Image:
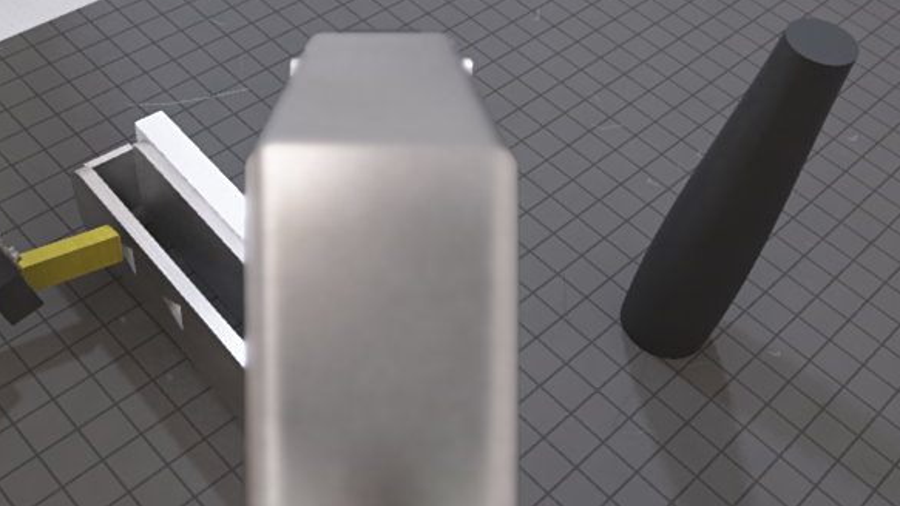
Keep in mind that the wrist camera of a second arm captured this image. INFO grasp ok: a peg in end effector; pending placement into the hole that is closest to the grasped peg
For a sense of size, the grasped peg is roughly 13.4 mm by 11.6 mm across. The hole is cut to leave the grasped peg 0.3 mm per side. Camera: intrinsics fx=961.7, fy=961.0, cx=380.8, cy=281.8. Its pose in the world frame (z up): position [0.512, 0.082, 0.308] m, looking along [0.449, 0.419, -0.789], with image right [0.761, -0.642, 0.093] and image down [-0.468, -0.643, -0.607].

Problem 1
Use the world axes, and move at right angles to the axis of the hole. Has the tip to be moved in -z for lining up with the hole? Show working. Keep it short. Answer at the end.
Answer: Move down in the image ≈ 6.1 mm, along [0.00, -0.79, -0.61]
Move away from the camera ≈ 8.1 mm, along [0.00, 0.61, -0.79]
z: 6.1 × -0.61 + 8.1 × -0.79 = -10.1 mm
Answer: yes
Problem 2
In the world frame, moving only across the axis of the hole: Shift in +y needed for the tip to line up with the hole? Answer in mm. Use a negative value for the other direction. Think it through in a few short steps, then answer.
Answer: Move down in the image ≈ 6.1 mm, along [0.00, -0.79, -0.61]
Move away from the camera ≈ 8.1 mm, along [0.00, 0.61, -0.79]
y: 6.1 × -0.79 + 8.1 × 0.61 = 0.1 mm
Answer: 0.1
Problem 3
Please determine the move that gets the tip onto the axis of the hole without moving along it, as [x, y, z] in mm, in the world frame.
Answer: [0.0, 0.1, -10.1]
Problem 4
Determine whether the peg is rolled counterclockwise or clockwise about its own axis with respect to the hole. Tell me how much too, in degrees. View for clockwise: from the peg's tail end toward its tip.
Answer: 0 degrees
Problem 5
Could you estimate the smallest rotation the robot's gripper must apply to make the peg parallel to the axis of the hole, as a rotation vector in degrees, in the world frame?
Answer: [0, -1, 10]
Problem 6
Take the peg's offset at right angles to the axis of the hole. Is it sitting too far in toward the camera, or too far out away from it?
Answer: Too far in toward the camera
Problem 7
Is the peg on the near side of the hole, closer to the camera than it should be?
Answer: Yes
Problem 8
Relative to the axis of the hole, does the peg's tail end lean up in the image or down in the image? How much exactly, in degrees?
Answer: up, 8 degrees
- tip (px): (117, 239)
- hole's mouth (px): (127, 254)
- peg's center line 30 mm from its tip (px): (29, 270)
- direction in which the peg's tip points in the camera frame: [0.86, -0.35, 0.38]
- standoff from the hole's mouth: 2.5 mm
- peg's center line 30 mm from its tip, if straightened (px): (36, 281)
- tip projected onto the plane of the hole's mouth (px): (124, 236)
